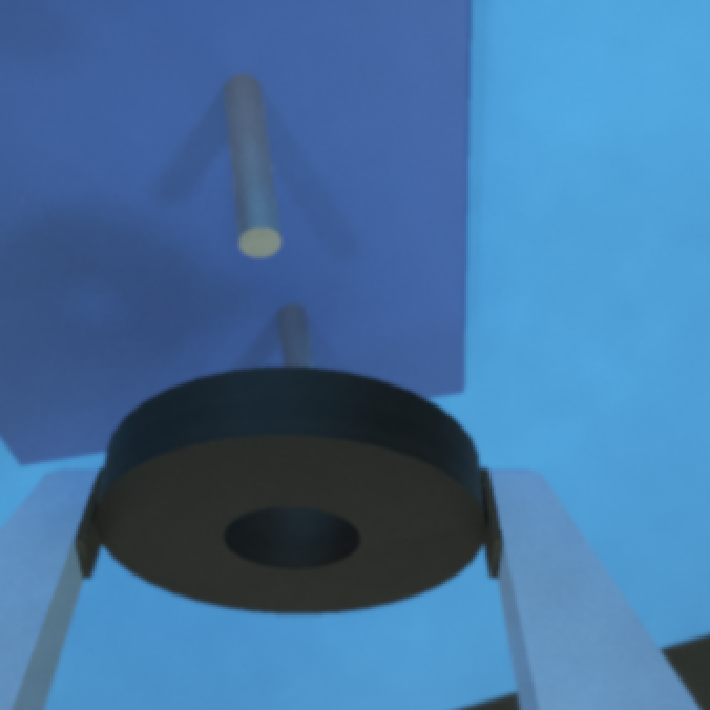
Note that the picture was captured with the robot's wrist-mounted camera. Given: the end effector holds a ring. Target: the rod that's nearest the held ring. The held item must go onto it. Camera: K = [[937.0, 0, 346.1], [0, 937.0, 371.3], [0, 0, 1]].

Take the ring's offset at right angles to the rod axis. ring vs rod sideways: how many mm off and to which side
1.0 mm, right

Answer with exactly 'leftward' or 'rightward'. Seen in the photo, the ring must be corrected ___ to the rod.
leftward

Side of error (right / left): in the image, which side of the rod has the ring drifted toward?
Right

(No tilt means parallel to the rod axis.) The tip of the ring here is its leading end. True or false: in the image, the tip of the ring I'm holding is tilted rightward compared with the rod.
True

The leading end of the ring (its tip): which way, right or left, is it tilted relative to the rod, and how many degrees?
Right, 8°
